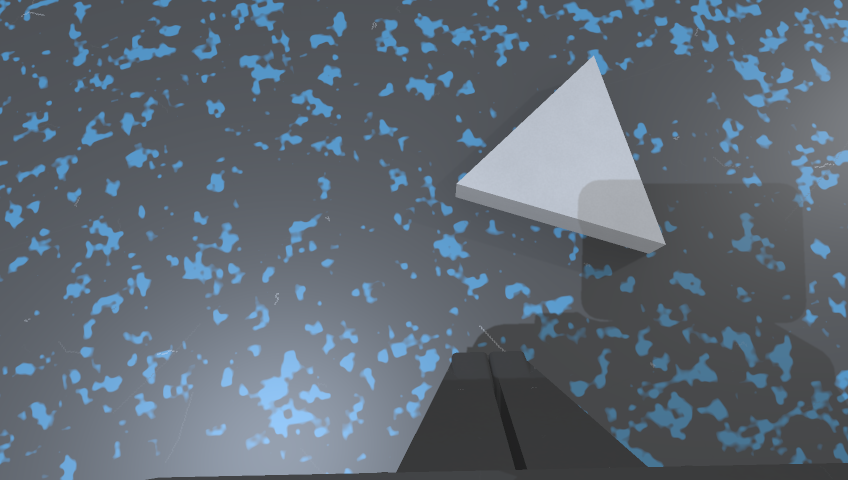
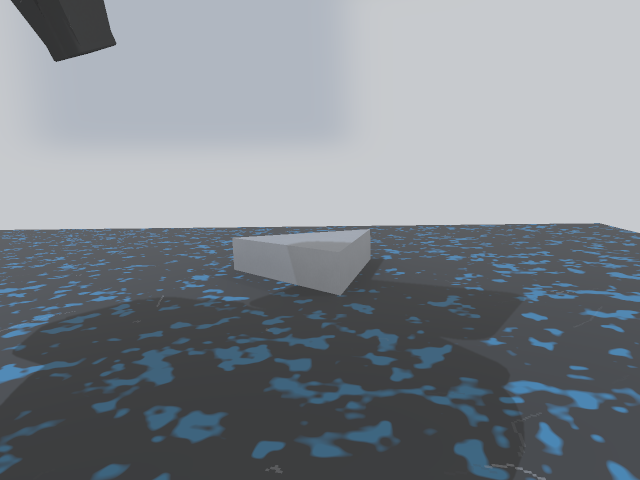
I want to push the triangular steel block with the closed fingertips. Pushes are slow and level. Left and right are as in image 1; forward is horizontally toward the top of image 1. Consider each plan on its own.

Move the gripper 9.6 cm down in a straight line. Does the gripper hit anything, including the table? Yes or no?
Yes

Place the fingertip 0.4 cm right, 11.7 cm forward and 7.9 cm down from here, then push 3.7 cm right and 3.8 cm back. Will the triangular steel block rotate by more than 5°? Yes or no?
No

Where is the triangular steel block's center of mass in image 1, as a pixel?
[566, 166]

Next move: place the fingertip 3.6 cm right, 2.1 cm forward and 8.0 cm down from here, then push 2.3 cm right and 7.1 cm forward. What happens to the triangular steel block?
It slides, and turns counterclockwise by about 55° (seen from above).

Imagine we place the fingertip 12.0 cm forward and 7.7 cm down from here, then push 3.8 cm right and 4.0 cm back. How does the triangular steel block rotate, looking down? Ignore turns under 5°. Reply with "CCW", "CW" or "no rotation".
no rotation

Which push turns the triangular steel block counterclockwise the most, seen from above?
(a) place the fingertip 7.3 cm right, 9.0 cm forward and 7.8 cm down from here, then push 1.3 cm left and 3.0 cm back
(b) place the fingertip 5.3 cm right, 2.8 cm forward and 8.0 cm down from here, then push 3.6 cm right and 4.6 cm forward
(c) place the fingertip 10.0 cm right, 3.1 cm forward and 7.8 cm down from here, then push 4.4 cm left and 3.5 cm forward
(b)
